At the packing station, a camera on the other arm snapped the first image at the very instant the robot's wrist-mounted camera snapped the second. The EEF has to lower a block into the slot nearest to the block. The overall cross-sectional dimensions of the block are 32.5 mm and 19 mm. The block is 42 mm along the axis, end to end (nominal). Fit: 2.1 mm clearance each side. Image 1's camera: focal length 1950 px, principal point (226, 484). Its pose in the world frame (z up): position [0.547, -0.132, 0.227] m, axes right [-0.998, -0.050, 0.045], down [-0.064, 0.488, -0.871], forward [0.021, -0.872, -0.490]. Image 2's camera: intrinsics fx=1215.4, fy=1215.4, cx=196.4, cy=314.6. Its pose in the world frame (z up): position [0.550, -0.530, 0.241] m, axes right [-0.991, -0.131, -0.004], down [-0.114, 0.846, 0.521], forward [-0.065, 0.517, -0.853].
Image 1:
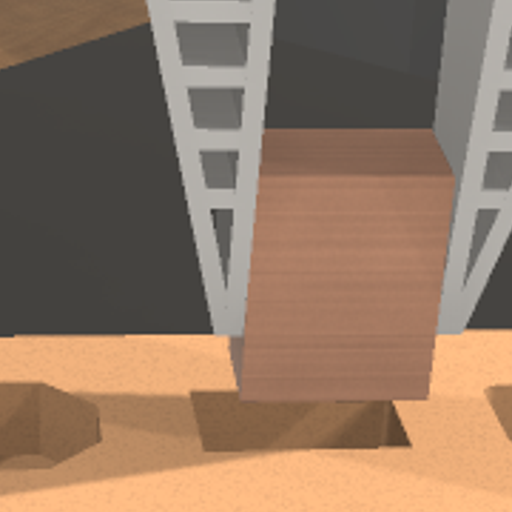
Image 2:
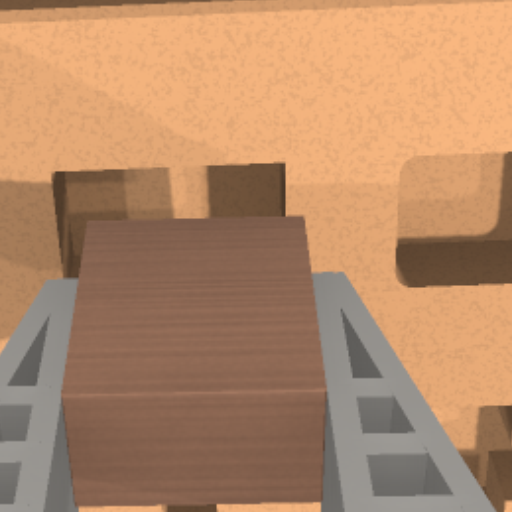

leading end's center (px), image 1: (326, 373)
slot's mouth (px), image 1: (298, 418)
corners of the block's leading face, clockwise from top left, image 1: (228, 347), (407, 346), (428, 400), (240, 403)
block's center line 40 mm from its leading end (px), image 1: (345, 161)
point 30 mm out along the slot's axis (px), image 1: (309, 261)
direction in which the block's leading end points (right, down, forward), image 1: [-0.05, 0.83, 0.55]
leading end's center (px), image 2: (197, 270)
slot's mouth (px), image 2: (171, 233)
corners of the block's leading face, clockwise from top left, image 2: (87, 220), (304, 215), (301, 318), (97, 322)
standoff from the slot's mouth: 10 mm
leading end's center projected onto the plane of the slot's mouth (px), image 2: (197, 241)
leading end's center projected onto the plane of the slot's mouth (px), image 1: (322, 422)
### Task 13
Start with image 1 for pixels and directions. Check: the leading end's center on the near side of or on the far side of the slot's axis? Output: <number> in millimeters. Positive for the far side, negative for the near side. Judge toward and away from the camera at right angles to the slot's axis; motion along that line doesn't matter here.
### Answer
-1
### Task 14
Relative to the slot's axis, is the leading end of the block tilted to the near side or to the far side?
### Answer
far side
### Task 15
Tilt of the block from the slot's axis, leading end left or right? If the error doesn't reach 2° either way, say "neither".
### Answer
neither
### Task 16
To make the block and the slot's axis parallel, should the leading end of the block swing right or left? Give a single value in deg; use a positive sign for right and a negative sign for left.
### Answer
1
